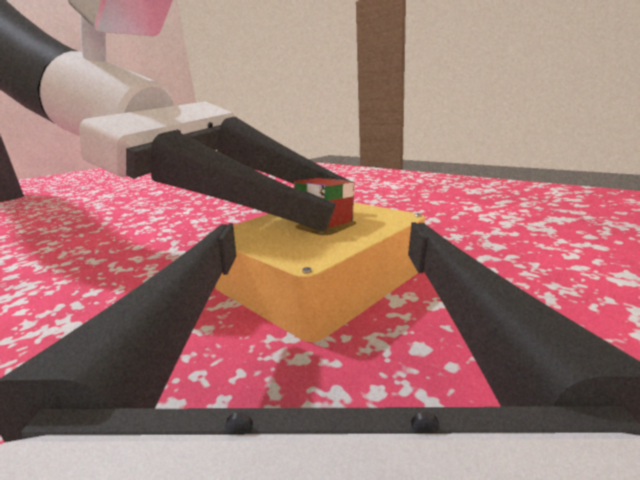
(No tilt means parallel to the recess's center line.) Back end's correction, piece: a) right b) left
b
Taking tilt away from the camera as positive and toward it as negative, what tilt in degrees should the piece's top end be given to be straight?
-5°
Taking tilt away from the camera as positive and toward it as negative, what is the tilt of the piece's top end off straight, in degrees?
+5°
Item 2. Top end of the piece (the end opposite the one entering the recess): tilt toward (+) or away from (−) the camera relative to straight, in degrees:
-5°
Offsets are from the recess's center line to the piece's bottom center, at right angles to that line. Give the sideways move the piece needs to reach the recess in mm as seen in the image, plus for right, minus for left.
+1 mm
